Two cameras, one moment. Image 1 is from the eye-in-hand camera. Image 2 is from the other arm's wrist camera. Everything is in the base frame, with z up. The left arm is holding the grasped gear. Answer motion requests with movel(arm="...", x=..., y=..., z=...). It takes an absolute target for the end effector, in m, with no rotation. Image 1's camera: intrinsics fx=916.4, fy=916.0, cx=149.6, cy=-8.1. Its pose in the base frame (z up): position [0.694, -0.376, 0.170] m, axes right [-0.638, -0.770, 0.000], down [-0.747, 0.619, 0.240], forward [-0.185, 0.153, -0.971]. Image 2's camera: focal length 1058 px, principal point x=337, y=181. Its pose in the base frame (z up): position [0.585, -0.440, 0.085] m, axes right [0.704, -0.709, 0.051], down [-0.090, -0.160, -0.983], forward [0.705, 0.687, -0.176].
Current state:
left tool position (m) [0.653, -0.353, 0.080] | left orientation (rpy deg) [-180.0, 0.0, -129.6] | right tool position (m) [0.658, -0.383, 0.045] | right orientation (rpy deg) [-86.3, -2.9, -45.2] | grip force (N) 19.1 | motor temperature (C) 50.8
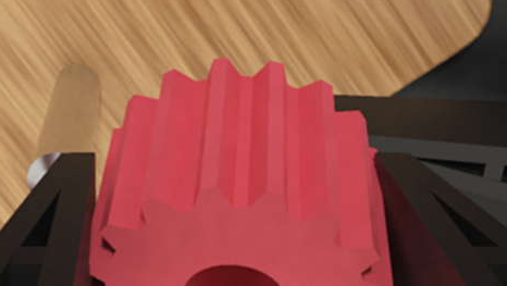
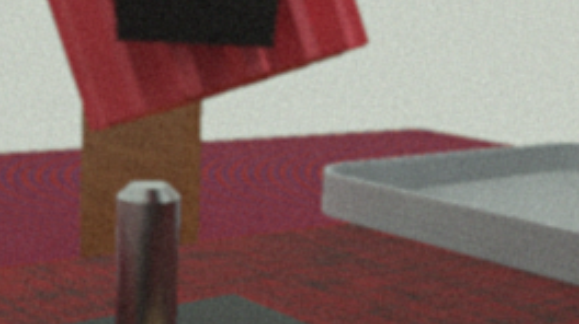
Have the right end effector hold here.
movel(arm="right", x=0.658, y=-0.383, z=0.045)

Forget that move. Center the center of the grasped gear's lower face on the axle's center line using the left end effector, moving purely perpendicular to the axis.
movel(arm="left", x=0.660, y=-0.329, z=0.080)
